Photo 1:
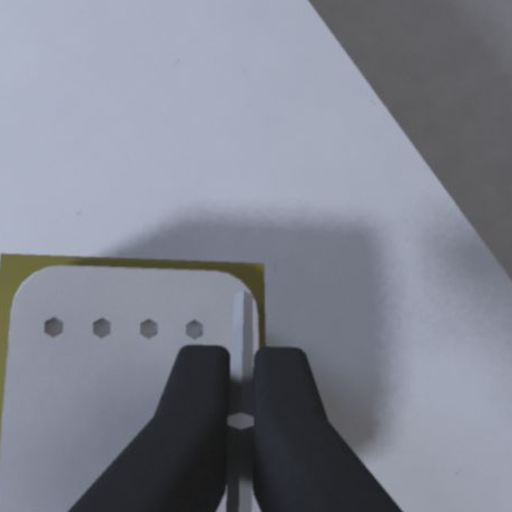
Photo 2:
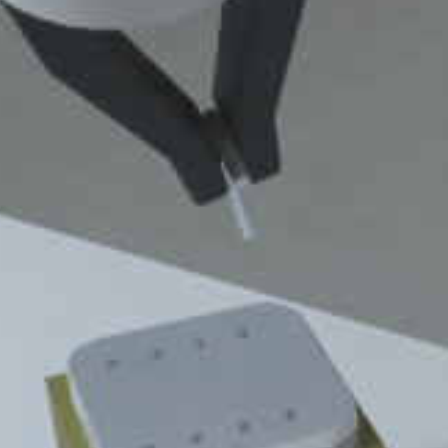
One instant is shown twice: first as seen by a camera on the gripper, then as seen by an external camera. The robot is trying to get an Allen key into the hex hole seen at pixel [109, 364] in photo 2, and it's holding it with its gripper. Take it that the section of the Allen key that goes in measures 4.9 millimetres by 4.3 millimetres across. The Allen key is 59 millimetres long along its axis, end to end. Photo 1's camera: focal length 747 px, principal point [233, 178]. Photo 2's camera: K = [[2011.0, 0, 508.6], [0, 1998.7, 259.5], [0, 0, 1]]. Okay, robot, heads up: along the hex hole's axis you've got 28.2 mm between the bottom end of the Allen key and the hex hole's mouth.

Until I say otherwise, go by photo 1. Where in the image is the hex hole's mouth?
[53, 327]
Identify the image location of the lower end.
[243, 299]
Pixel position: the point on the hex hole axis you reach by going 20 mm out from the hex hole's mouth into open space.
[53, 317]
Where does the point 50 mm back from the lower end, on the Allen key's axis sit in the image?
[241, 414]
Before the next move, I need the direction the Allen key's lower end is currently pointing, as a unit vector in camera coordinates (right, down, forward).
[0.02, -0.23, 0.97]
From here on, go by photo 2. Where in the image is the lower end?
[250, 232]
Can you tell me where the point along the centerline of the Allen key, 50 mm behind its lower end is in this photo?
[217, 135]
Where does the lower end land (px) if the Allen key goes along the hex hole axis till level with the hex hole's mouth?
[261, 322]
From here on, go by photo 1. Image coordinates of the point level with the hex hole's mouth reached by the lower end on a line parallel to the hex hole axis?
[219, 314]
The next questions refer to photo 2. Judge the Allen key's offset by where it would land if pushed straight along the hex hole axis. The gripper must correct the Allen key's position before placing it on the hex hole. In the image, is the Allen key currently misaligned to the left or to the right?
To the right
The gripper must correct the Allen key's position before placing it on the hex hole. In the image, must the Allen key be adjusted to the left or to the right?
To the left
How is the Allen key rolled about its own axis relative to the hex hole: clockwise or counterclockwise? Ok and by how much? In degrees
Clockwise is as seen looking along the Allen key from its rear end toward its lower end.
Counterclockwise, 2°
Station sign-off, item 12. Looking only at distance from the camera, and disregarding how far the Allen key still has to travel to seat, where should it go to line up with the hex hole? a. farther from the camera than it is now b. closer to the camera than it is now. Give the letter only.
b
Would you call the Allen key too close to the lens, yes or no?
No
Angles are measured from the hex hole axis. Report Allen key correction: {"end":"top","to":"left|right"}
{"end":"top","to":"right"}
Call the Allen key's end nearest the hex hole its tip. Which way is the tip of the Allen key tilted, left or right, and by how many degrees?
Right, 7 degrees
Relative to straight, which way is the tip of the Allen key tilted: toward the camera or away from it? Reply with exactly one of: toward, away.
away
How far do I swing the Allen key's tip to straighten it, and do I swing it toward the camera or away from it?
33°, toward the camera
